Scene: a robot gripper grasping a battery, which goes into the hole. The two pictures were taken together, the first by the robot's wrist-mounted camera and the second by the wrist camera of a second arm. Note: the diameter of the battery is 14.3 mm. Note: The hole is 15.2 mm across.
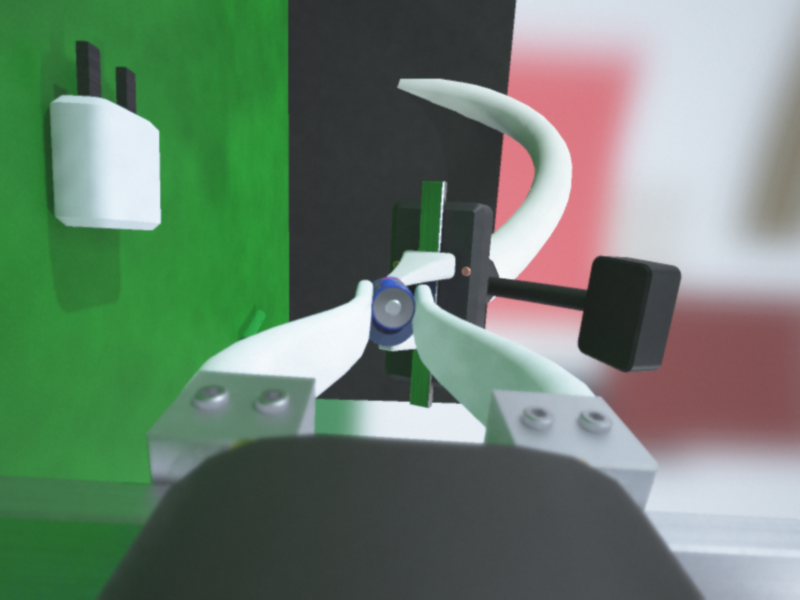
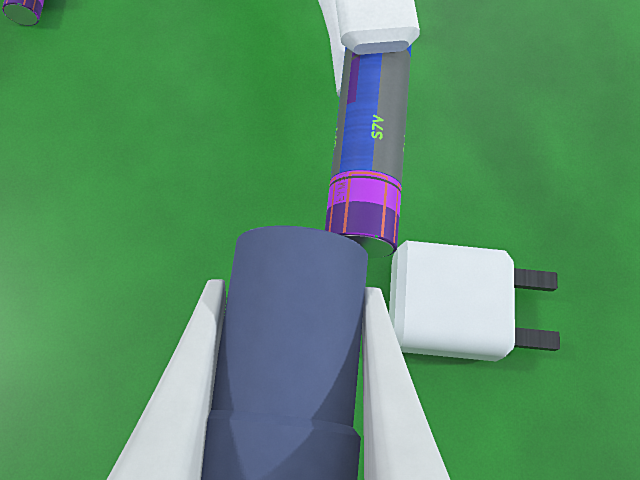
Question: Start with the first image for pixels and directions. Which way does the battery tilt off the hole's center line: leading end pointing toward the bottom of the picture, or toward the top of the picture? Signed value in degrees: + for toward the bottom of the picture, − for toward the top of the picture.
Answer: 0
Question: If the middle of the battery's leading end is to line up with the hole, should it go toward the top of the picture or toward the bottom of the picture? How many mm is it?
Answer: down, 11 mm
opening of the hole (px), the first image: (389, 317)
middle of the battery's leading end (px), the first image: (390, 293)
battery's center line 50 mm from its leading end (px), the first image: (393, 307)
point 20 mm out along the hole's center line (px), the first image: (389, 325)
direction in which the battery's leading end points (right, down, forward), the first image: [-0.04, -0.11, 0.99]
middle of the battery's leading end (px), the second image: (359, 247)
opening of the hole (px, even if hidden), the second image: (302, 249)
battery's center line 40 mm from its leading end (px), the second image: (376, 71)
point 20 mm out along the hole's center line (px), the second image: (313, 156)
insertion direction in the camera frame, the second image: [-0.11, 0.94, -0.33]
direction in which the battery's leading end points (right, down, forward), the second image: [-0.11, 0.94, -0.33]
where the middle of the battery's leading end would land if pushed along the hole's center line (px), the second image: (359, 255)
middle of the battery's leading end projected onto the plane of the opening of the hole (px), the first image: (390, 292)
